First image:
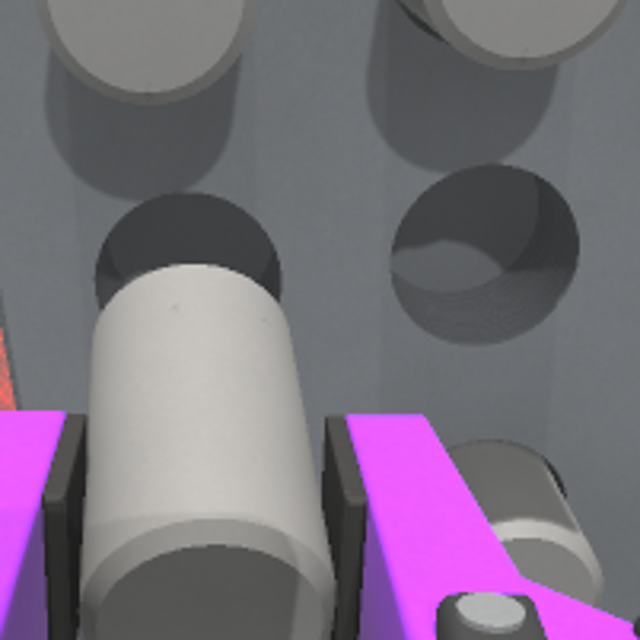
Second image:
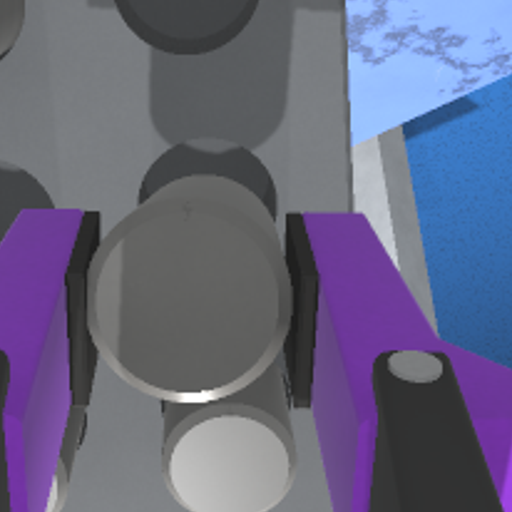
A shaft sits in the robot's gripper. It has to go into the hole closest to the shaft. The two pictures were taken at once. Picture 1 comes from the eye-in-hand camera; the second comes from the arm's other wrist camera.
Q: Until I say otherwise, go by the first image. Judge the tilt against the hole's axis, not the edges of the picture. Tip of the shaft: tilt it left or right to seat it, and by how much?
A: Right by 3°
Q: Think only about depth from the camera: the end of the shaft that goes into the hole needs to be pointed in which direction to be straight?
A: Away from the camera
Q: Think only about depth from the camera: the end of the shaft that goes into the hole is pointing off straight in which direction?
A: Toward the camera
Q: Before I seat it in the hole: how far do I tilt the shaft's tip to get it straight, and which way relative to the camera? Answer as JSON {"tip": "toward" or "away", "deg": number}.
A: {"tip": "away", "deg": 12}
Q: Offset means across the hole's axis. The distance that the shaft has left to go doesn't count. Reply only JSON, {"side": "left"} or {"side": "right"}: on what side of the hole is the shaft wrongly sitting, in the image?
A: {"side": "right"}
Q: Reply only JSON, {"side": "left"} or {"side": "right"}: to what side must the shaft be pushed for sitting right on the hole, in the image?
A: {"side": "left"}
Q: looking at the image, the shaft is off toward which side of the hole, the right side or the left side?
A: the right side
